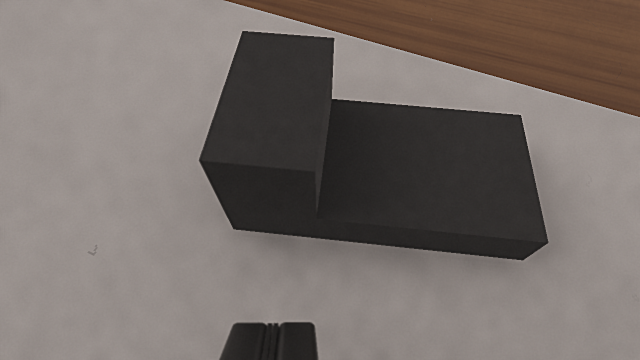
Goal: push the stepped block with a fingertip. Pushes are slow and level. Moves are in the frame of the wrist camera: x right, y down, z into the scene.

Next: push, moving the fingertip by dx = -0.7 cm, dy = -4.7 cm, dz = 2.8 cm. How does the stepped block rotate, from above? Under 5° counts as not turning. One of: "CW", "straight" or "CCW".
CW
